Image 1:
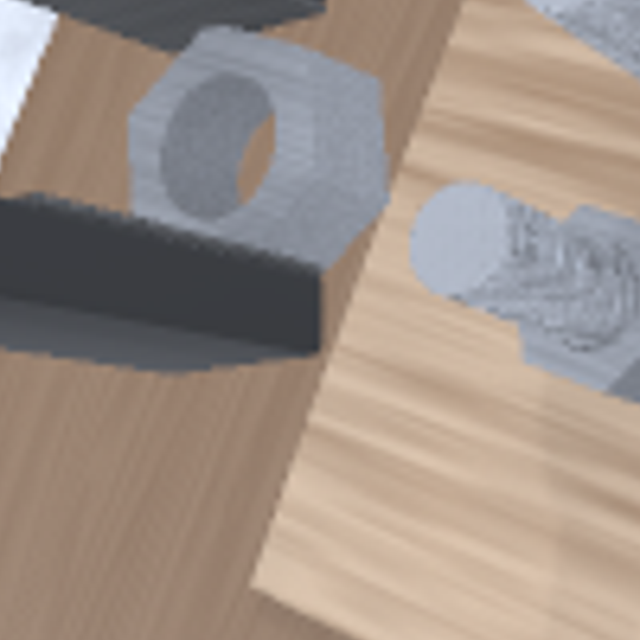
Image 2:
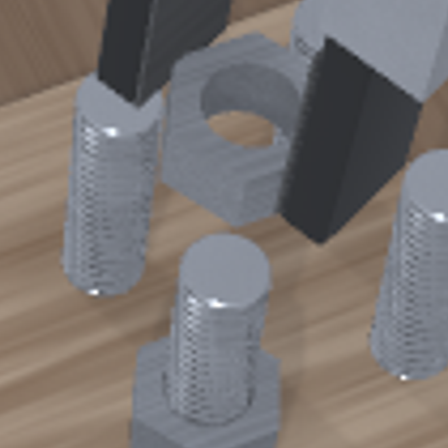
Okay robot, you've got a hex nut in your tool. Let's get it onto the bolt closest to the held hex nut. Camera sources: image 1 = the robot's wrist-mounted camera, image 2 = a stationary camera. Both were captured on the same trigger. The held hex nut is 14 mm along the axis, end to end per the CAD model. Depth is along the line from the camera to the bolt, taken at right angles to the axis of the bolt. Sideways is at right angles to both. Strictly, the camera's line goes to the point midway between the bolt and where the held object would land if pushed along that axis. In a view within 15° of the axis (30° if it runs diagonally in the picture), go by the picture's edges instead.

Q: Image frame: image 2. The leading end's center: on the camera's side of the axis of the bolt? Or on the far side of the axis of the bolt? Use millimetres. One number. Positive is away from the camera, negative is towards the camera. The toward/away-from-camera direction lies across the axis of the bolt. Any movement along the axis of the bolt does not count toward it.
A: -0.6
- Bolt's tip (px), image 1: (456, 237)
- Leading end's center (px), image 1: (293, 170)
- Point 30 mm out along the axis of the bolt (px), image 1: (317, 178)
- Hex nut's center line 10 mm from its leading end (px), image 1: (238, 152)
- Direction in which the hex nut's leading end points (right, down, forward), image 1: [0.47, -0.02, 0.88]
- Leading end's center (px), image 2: (240, 153)
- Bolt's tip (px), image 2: (226, 268)
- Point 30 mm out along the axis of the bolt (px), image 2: (242, 163)
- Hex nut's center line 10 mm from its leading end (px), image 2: (248, 117)
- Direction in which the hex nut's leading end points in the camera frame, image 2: [-0.05, 0.59, 0.81]
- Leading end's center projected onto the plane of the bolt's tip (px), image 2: (222, 270)
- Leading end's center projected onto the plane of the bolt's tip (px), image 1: (451, 236)
